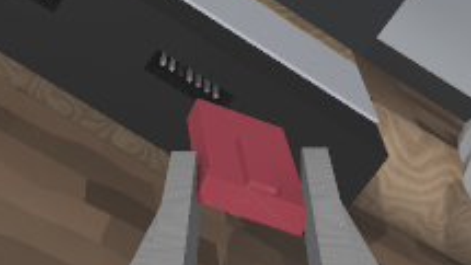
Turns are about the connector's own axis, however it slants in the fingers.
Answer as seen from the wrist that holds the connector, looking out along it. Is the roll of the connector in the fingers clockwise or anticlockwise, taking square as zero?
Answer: clockwise
